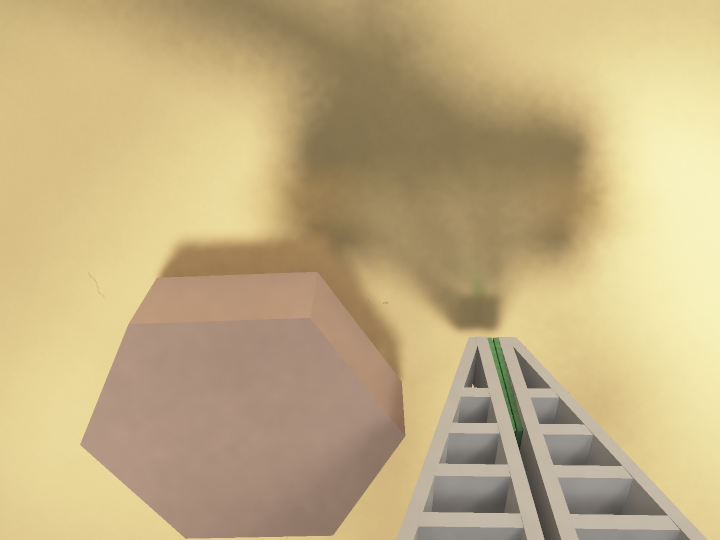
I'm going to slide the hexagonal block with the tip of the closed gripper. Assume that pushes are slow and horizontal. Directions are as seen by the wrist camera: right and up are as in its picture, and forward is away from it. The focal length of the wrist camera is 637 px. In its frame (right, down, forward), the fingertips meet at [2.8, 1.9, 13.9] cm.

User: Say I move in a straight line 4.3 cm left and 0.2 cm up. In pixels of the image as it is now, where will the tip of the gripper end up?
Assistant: [292, 346]

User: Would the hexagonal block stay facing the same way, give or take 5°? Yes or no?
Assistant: No
